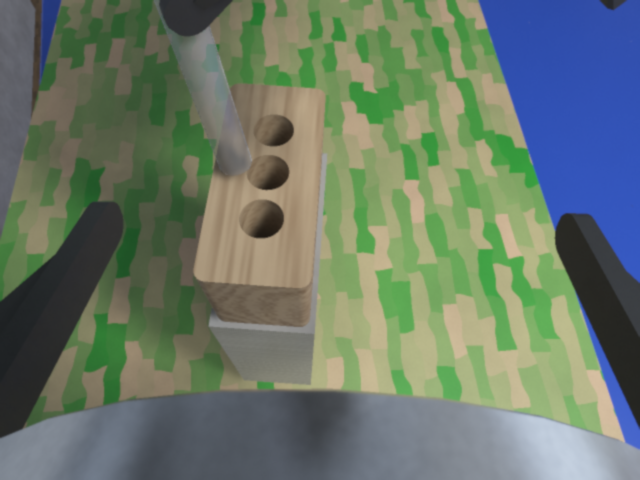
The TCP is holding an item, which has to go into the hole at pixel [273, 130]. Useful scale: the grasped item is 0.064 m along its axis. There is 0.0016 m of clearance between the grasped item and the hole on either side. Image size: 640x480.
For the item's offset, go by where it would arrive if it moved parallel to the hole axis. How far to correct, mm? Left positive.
-13.3 mm

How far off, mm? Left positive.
13.3 mm

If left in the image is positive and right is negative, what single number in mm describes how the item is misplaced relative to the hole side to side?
+13.3 mm

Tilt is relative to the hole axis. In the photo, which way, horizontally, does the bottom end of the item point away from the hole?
Right

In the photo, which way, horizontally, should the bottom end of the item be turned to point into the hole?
Left

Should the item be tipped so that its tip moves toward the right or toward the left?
Its tip should move toward the left.

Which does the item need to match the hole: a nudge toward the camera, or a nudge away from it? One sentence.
It needs a nudge away from the camera.

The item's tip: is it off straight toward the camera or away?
Toward, by 16°.

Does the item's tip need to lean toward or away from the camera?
It needs to lean away from the camera.
